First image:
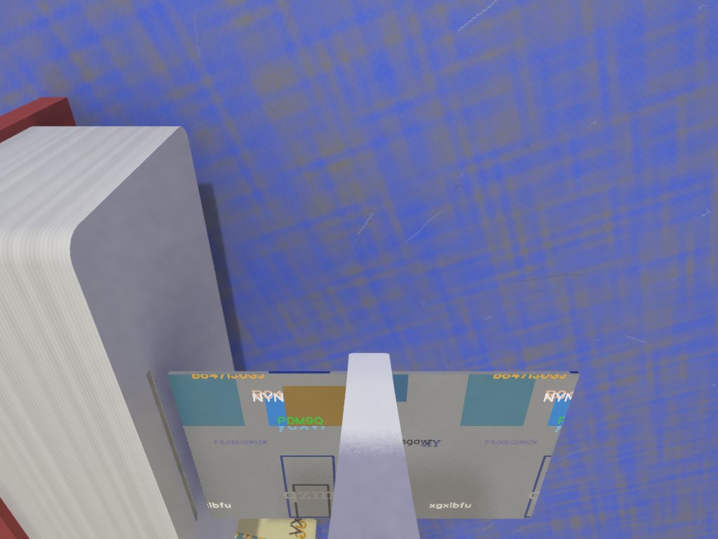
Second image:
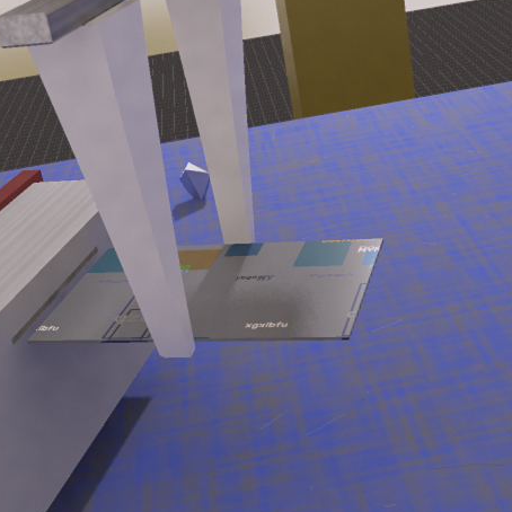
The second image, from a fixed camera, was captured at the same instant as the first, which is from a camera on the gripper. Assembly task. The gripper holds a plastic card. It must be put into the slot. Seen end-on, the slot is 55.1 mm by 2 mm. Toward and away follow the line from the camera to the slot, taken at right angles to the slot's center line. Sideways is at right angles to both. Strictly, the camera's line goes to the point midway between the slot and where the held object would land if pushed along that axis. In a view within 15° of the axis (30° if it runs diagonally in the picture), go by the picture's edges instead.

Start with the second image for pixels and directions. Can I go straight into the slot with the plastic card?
Yes. It's lined up and straight, so slide it straight in.
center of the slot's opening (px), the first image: (175, 454)
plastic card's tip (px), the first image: (192, 454)
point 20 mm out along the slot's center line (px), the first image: (259, 454)
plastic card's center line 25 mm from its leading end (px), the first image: (296, 454)
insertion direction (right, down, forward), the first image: [-1.00, 0.00, 0.00]
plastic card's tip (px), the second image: (70, 292)
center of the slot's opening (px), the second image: (58, 291)
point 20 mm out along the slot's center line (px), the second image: (123, 290)
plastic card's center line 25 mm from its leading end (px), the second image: (152, 290)
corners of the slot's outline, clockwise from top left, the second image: (96, 246), (97, 252), (14, 345), (12, 338)
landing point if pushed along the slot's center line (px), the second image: (58, 292)
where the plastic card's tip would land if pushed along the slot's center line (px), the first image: (176, 454)
